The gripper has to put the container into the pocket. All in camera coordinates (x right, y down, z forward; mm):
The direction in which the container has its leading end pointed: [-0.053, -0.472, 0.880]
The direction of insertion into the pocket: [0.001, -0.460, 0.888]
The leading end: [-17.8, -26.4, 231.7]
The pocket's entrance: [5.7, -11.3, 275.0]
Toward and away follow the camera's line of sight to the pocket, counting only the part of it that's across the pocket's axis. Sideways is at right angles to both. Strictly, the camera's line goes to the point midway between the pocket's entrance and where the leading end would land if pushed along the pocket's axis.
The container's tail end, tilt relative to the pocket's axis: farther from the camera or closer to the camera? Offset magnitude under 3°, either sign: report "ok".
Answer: ok
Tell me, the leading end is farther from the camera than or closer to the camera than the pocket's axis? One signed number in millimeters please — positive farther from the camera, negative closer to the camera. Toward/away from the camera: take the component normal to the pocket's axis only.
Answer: -31.8
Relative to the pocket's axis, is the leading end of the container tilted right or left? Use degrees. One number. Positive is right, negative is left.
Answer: -3
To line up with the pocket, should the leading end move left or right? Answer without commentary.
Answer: Right
